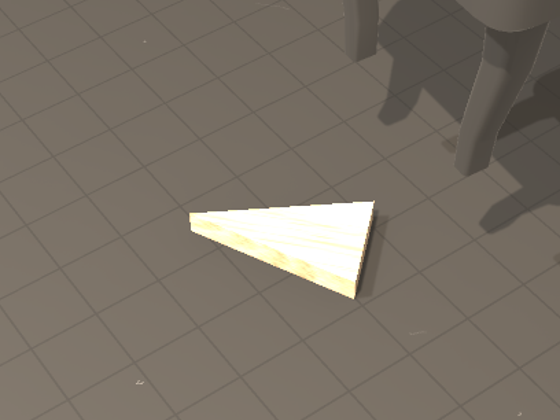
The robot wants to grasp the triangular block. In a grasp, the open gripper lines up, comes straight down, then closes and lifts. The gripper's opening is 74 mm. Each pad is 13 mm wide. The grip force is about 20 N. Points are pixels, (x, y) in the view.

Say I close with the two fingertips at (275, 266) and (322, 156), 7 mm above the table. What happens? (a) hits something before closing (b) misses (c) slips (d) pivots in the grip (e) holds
e
